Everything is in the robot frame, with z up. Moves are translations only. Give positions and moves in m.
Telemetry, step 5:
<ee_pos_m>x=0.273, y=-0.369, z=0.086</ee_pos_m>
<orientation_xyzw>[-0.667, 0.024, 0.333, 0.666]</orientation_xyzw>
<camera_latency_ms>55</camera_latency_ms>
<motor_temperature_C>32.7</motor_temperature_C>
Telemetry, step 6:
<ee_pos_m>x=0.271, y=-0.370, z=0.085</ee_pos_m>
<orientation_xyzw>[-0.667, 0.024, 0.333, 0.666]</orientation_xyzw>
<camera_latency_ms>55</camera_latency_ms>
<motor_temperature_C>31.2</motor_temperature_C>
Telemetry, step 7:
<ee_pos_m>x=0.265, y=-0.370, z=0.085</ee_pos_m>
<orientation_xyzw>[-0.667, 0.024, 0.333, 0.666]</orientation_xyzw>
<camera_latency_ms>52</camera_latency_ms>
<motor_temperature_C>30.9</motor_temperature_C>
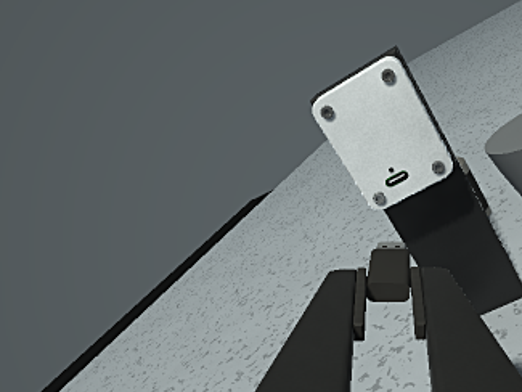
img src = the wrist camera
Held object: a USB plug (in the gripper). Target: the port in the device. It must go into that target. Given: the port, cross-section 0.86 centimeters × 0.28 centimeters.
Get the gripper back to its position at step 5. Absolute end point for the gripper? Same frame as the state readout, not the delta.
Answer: x=0.273, y=-0.369, z=0.086

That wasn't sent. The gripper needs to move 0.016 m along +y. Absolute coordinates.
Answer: x=0.265, y=-0.354, z=0.085
